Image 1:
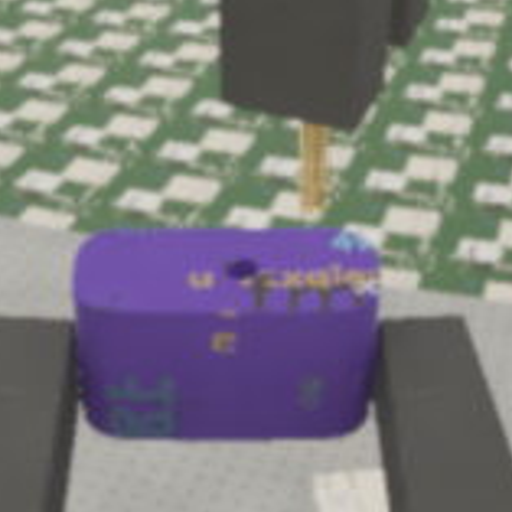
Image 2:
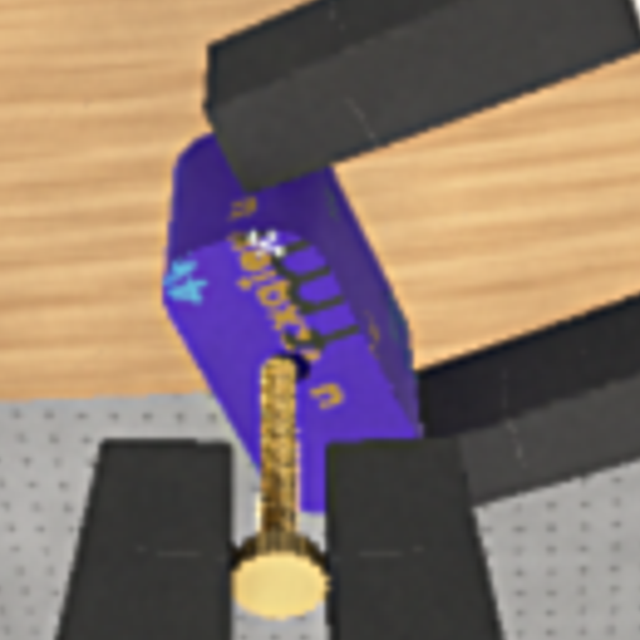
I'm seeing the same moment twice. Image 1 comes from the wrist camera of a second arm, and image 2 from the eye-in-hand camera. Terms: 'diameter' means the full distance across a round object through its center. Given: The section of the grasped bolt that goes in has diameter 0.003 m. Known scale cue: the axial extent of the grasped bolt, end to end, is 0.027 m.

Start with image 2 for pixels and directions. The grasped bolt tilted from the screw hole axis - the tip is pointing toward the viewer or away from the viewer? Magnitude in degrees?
0 deg
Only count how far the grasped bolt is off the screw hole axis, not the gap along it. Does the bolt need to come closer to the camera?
No.
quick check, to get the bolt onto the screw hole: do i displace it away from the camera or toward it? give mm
away from the camera, 7.6 mm
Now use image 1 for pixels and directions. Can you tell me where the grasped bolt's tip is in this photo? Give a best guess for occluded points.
(312, 206)
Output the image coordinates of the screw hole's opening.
(241, 269)
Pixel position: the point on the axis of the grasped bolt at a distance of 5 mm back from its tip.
(314, 167)
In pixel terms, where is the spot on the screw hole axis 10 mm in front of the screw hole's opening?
(242, 196)
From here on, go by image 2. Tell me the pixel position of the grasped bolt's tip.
(278, 369)
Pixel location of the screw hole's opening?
(289, 367)
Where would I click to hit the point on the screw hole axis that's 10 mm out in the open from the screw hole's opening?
(290, 436)
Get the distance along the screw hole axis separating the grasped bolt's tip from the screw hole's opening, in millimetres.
10.0 mm
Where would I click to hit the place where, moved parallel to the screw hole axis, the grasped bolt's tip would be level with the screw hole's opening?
(278, 301)
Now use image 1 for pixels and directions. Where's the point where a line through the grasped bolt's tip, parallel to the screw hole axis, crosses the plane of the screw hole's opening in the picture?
(309, 279)
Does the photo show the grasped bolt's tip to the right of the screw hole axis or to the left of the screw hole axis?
right
